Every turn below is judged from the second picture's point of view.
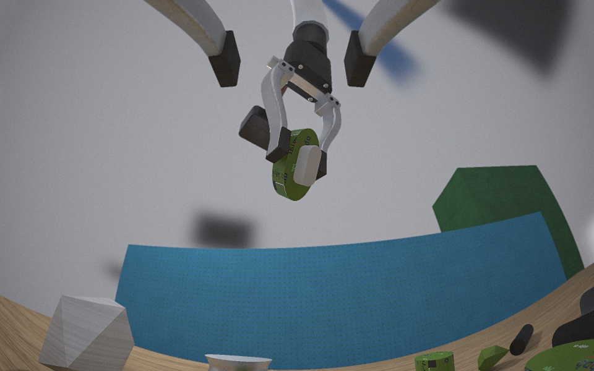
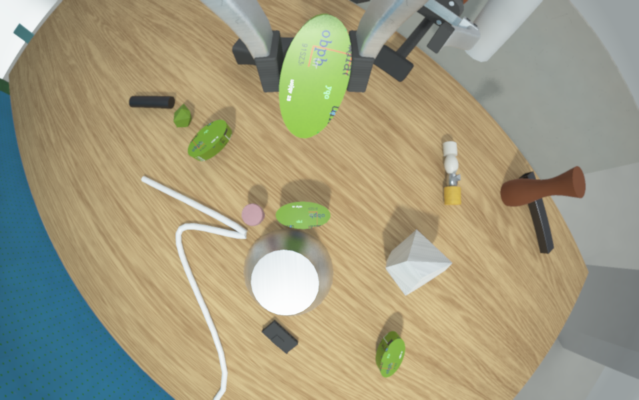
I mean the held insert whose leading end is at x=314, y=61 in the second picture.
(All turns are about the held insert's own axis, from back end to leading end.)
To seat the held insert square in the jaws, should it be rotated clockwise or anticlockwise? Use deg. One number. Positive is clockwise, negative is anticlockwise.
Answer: -13
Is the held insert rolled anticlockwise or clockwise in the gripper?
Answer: clockwise
